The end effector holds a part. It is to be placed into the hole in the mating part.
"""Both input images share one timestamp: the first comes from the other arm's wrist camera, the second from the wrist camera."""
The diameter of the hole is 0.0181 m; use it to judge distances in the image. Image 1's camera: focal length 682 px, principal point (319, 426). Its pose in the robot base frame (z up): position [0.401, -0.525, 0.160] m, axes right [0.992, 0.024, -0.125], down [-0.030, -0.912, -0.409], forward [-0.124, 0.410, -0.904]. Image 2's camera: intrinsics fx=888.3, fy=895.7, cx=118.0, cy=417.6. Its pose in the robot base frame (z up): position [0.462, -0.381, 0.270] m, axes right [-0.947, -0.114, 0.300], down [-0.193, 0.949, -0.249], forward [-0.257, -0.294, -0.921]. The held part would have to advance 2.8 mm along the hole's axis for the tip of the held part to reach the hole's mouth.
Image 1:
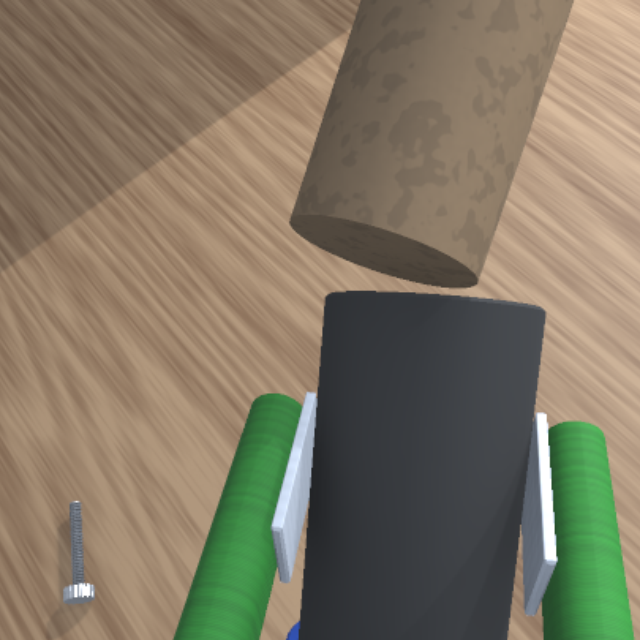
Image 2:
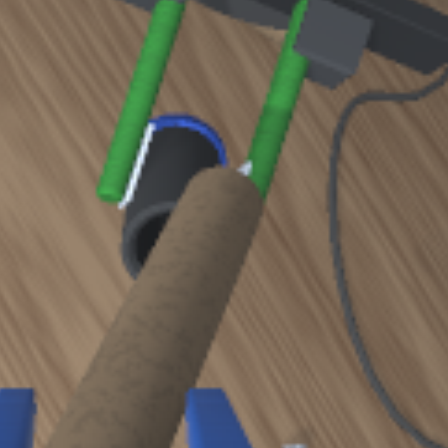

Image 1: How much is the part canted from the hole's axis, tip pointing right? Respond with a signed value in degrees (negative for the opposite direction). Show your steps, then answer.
Tip at (382, 254)
20 mm back along its center line: (454, 37)
If it were straight, that would be at (403, 18)
The difference has a component of 52.7 px right
At about 11.49 px/mm, that's 52.7 / 11.49 = 4.6 mm
Its tail end leans asin(4.6 / 20) = 13° that way, so its tip points left
Answer: -13

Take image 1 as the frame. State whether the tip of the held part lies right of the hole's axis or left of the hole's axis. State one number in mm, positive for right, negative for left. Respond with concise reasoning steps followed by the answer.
Tip at (382, 254), hole at (433, 302)
Gap along the axis ≈ 2.8 mm
Pushed straight in, it lands at (379, 286)
Its miss has a component of 54.0 px left
Scale that way ≈ 9.86 px/mm
Offset = 54.0 / 9.86 = 5.5 mm
Answer: -5.5

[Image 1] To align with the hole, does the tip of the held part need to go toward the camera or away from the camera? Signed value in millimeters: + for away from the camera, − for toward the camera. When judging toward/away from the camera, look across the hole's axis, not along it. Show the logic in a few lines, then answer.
Image 1: tip at (382, 254), hole at (433, 302)
Image 2: tip at (223, 205), hole at (173, 251)
Let g be the gap along the axis, d the offset away from image 1's camera, and s the offset to the right in image 1
s ≈ -5.5 mm
In image 1 it looks 3.9 mm out along the axis: 1.0 g - 0.07 d = 3.9
In image 2 it looks -10.1 mm out along the axis: 0.51 g + 0.81 d - 0.29 s = -10.1
Solving: g = 2.8 mm, d = -16.2 mm
Answer: 16.2

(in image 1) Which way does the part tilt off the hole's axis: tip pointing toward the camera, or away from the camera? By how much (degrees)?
Toward, 5 deg
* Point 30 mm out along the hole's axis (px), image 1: (460, 20)
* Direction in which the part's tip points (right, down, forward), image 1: [-0.31, 0.95, 0.06]
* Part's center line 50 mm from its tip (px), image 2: (161, 337)
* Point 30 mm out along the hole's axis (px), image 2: (171, 327)
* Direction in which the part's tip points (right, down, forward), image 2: [0.31, -0.64, 0.71]
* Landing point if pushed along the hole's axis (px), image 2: (222, 198)

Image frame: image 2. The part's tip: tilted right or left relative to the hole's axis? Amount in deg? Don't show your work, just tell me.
Right, 14 deg

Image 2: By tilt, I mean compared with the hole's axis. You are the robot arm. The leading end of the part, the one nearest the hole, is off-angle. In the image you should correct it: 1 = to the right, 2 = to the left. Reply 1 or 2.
2
